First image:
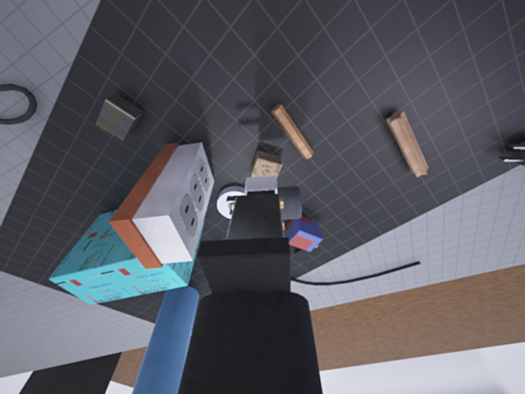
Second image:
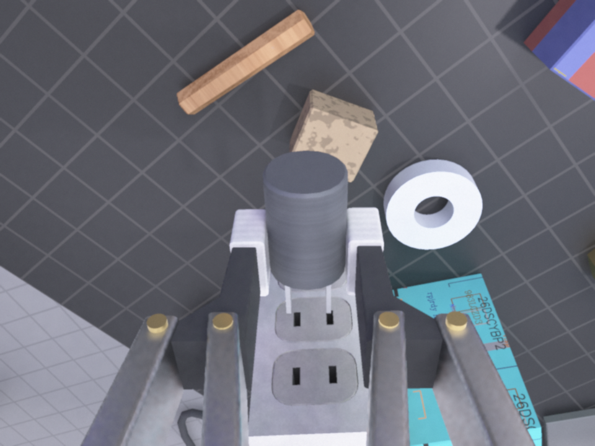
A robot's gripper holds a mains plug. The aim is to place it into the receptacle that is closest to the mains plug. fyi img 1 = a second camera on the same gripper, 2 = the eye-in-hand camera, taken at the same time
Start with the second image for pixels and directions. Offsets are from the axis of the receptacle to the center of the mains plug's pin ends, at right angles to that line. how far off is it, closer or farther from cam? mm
farther, 5.7 mm
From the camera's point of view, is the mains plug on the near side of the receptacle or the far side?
The far side.
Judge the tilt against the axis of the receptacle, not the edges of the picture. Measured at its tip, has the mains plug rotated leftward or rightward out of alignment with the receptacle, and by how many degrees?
Leftward, 3°
